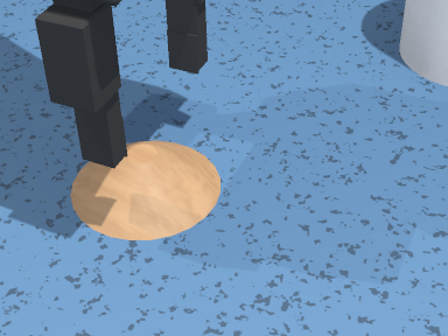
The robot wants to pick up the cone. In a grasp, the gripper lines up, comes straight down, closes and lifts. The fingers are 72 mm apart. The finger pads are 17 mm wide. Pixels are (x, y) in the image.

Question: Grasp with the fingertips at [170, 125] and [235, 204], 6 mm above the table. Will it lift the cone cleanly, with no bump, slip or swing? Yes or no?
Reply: No
